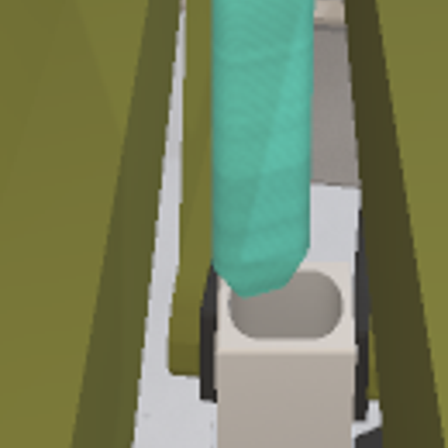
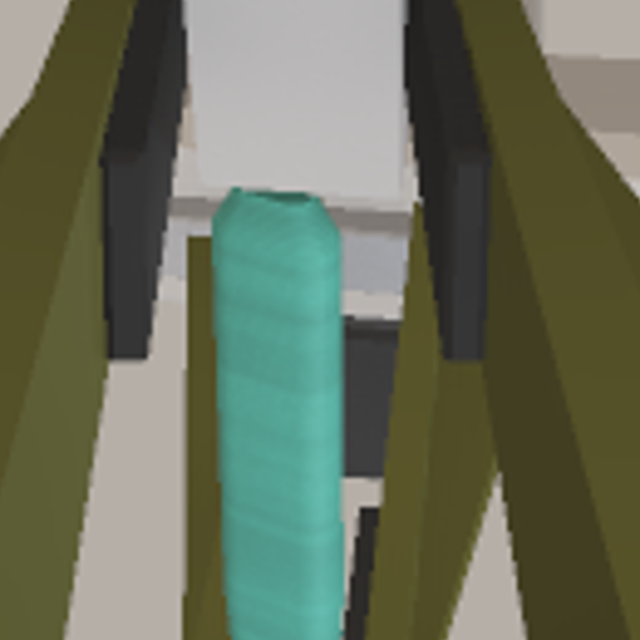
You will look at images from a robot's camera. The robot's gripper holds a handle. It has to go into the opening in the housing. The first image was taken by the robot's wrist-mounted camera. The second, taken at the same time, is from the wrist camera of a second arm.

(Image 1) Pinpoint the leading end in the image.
[260, 280]

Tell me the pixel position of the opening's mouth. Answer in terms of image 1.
[285, 303]

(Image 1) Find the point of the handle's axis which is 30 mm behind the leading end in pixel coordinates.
[262, 53]

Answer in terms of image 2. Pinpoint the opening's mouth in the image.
[307, 150]

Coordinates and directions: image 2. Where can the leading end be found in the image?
[275, 187]

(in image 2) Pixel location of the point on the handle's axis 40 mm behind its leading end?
[282, 572]

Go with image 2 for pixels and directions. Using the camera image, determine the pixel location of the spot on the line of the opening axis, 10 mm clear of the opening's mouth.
[311, 239]

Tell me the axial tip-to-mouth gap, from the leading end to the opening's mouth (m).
0.004 m

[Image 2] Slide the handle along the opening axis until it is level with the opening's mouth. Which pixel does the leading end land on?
[272, 146]

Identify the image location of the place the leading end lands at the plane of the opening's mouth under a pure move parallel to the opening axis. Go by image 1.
[260, 304]

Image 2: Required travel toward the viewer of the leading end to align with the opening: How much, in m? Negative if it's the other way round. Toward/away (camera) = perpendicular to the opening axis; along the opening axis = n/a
0.001

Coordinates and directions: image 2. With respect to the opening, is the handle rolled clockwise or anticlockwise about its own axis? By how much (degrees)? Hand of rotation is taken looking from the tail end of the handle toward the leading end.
anticlockwise, 18.0°

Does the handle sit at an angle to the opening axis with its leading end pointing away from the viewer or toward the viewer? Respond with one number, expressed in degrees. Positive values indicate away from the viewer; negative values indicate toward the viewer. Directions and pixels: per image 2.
10.9

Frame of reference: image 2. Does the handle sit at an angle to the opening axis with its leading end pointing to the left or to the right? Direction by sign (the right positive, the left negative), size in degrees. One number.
1.6

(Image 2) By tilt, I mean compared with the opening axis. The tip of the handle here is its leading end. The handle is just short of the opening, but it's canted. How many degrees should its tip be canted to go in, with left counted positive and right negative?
+1.6°

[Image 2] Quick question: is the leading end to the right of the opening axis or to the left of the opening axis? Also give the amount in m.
left, 0.003 m

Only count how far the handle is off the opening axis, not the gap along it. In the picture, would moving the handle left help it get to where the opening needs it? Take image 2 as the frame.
No
